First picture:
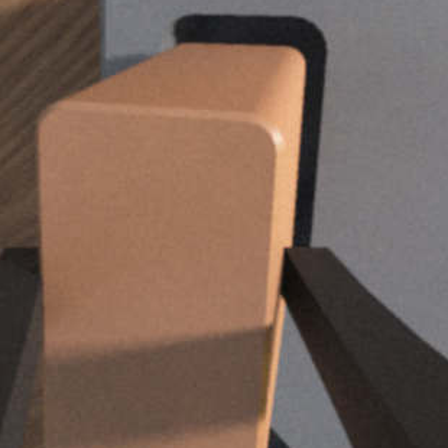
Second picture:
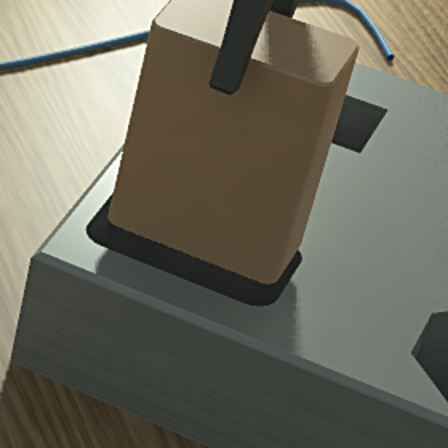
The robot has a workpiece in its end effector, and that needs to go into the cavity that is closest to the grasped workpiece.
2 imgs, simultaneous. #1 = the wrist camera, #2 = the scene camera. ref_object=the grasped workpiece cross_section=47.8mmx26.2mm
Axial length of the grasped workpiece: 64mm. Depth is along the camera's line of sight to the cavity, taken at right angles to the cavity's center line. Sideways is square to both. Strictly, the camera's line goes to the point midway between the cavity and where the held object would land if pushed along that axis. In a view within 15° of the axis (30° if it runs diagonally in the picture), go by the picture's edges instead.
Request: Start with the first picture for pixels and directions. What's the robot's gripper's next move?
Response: It's lined up and straight, so slide it straight in.
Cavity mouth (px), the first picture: (235, 149)
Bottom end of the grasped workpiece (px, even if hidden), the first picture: (229, 165)
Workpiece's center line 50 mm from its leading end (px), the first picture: (175, 270)
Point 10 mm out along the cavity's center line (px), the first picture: (228, 162)
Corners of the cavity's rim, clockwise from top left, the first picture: (161, 13), (330, 16), (307, 280), (156, 259)
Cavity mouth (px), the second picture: (193, 243)
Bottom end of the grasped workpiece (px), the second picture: (203, 231)
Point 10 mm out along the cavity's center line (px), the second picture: (201, 214)
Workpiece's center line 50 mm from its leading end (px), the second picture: (244, 77)
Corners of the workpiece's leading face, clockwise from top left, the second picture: (140, 178), (301, 239), (270, 287), (106, 222)
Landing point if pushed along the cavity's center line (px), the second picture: (199, 246)
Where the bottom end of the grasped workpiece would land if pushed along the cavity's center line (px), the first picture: (233, 157)
